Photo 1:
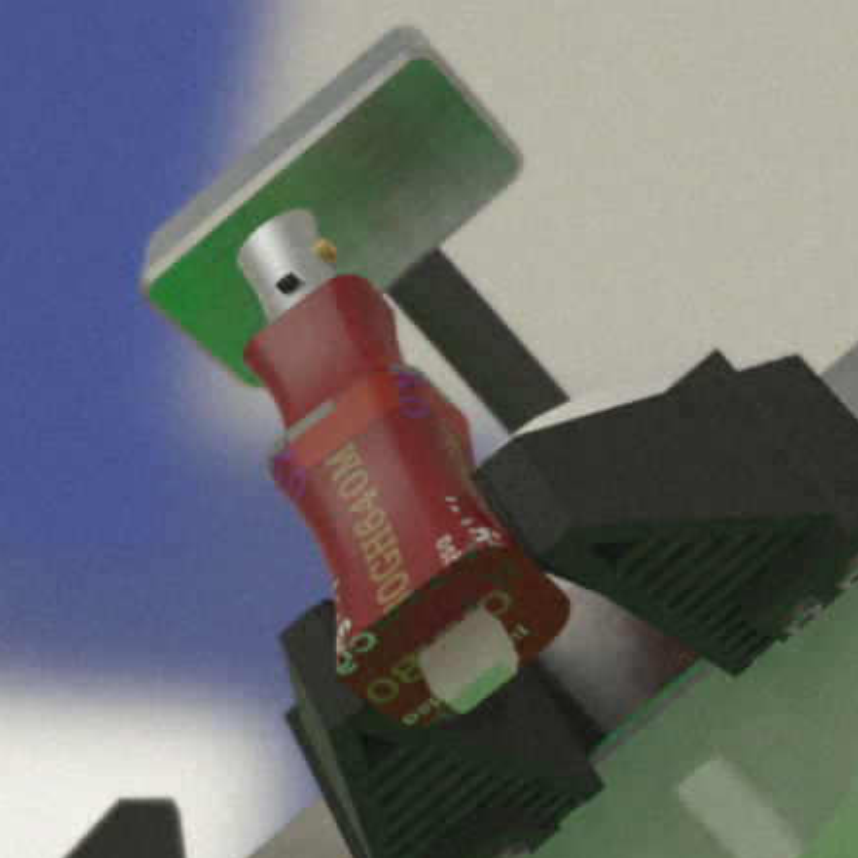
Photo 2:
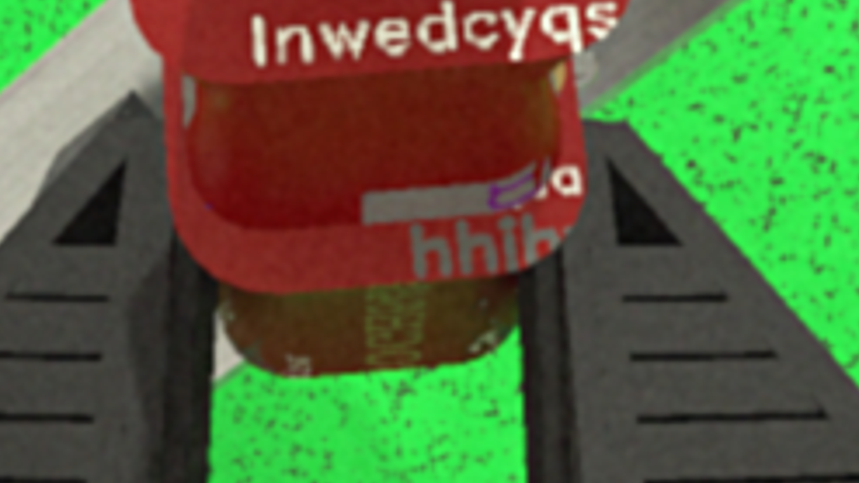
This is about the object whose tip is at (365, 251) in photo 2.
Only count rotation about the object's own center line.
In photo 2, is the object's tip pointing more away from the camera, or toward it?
away
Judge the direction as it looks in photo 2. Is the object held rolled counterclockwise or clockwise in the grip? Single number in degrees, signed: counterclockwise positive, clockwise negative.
5
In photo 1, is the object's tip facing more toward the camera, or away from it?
toward
